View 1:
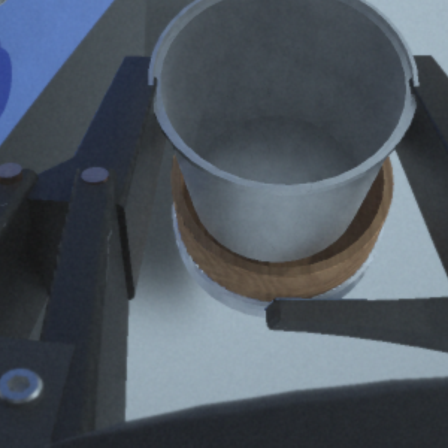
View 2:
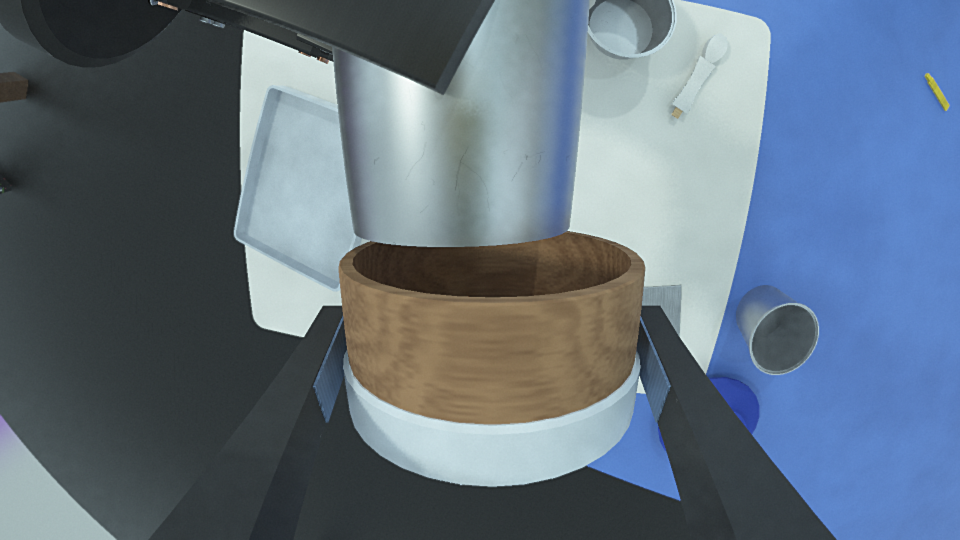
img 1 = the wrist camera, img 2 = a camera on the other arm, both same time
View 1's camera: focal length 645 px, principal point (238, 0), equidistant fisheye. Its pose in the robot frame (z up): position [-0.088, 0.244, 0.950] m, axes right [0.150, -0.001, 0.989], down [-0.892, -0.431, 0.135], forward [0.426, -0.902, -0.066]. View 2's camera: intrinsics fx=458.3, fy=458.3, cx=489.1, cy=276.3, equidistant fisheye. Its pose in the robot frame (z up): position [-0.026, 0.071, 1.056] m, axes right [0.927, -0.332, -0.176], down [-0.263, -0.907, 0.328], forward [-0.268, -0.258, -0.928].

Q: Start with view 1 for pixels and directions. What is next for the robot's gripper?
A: Move the gripped beaker 7.3 mm away from the camera. Then slide it straight in.
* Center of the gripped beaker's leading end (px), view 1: (276, 184)
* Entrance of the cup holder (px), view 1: (283, 172)
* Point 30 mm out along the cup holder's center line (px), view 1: (289, 117)
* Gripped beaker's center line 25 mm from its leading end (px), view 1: (279, 138)
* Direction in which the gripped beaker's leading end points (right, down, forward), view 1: [0.01, 0.70, 0.71]
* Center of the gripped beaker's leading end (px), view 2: (461, 224)
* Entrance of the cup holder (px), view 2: (491, 252)
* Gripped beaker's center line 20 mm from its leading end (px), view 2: (460, 136)
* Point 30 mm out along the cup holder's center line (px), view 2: (492, 117)
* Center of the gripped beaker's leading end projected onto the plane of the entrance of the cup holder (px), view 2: (461, 249)
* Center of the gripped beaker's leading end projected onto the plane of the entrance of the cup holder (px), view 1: (275, 193)

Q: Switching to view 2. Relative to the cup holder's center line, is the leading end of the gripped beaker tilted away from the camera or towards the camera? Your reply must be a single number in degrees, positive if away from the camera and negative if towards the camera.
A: -1

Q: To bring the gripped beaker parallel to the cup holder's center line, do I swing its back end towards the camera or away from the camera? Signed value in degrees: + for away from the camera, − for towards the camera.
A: -1

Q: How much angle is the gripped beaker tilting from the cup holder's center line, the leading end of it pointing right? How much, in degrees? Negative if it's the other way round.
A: 0

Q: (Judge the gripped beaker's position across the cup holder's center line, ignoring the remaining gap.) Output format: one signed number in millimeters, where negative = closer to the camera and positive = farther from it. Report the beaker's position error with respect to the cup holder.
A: 3.1

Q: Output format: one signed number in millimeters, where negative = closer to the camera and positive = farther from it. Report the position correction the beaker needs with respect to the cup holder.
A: -3.1
